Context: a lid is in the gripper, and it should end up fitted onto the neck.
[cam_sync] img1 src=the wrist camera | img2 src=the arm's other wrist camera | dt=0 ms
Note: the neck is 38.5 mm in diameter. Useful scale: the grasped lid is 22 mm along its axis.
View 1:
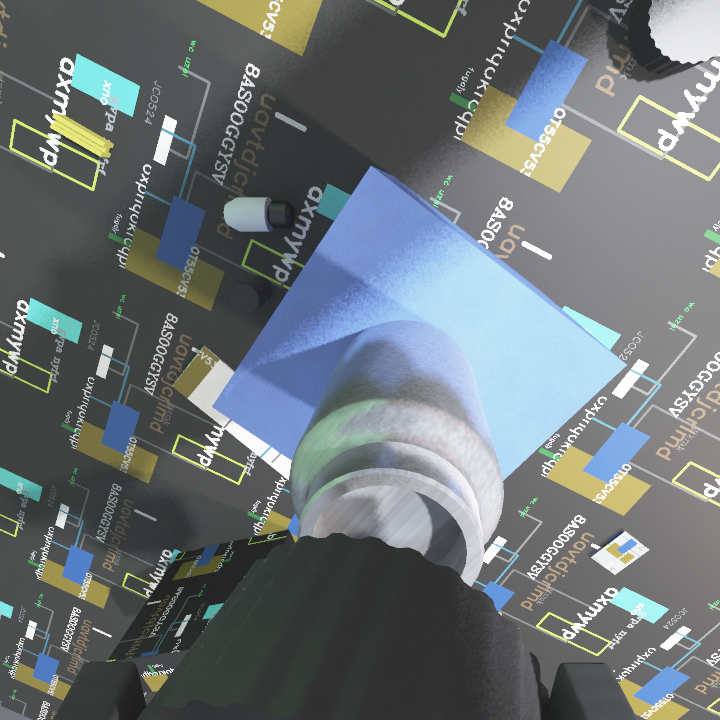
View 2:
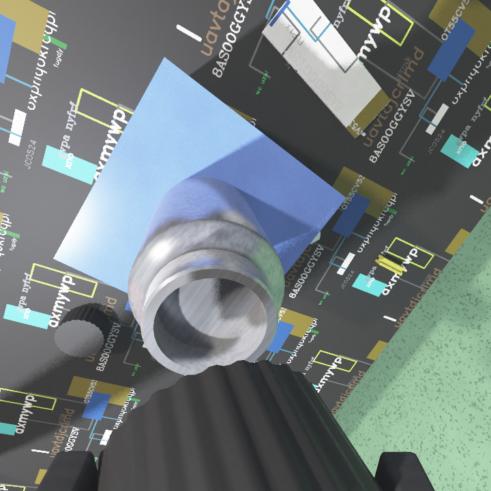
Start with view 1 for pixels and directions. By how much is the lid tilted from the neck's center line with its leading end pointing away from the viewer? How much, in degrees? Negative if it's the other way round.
1
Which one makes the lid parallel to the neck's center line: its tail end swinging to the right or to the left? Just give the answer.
Right
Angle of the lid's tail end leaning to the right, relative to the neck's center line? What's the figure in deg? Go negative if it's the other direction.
-11
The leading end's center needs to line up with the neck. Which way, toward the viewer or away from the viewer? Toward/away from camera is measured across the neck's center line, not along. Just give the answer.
Away
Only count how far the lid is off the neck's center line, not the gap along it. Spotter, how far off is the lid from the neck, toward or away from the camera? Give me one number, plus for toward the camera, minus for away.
+6.5 mm
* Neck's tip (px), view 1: x=388, y=550
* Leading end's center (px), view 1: x=375, y=671
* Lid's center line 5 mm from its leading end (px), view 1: x=364, y=706
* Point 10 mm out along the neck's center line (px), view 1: x=384, y=590
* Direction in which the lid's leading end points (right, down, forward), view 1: [0.32, -0.30, 0.90]
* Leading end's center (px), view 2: x=219, y=447
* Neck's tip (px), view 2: x=211, y=327
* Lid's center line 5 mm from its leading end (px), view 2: x=226, y=473
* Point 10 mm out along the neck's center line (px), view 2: x=213, y=353
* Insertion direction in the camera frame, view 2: [-0.14, -0.39, 0.91]
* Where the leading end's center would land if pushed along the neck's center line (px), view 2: x=212, y=346
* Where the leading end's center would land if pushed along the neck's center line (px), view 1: x=389, y=524
